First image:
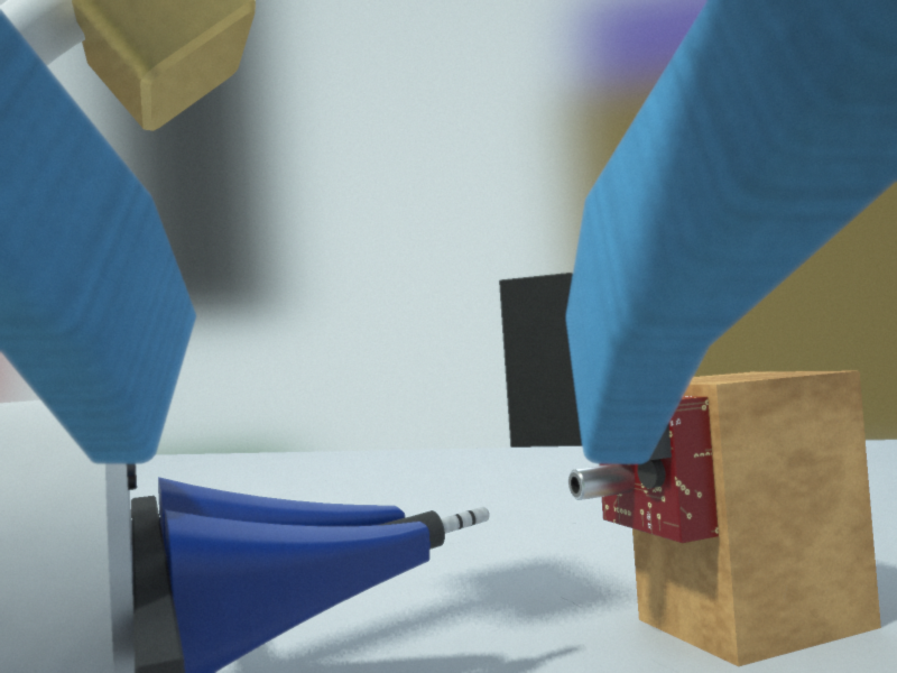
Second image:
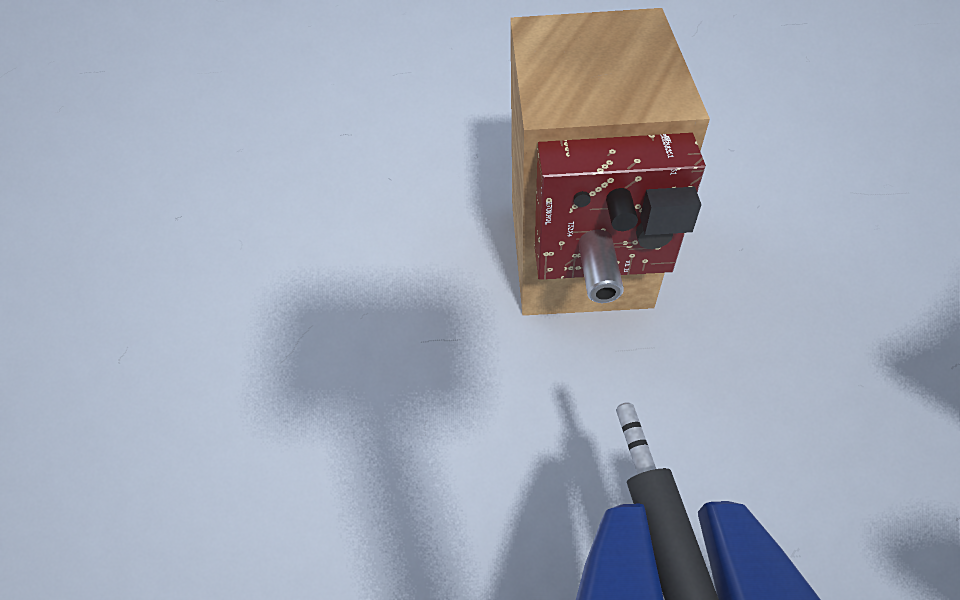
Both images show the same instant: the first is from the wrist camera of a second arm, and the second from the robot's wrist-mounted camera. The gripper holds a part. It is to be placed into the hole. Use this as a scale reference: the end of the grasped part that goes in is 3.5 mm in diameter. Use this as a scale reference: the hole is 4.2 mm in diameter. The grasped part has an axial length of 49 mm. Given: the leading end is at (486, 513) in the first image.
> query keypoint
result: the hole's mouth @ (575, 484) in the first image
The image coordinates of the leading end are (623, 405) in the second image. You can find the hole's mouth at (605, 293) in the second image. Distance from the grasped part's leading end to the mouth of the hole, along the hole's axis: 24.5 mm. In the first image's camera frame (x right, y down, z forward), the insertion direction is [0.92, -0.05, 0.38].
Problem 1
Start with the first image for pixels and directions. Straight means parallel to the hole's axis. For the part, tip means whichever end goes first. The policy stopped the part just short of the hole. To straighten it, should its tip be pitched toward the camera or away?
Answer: Its tip should be pitched toward the camera.
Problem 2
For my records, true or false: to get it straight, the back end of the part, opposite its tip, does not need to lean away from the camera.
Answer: False
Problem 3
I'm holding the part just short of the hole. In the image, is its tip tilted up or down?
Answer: Up
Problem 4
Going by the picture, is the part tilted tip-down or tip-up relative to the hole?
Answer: tip-up
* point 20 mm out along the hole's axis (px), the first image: (502, 495)
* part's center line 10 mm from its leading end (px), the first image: (450, 523)
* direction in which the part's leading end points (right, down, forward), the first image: [0.84, -0.12, 0.52]
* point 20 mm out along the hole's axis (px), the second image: (622, 375)
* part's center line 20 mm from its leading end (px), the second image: (660, 510)
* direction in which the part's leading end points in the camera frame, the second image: [-0.19, -0.82, 0.54]
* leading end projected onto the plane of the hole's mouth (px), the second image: (604, 303)
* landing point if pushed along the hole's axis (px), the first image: (576, 499)
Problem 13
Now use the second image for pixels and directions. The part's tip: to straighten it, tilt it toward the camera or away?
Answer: Away, by 7°.
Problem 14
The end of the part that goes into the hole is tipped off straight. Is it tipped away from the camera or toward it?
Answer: toward
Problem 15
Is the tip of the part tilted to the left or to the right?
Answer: The tip is tilted to the left.
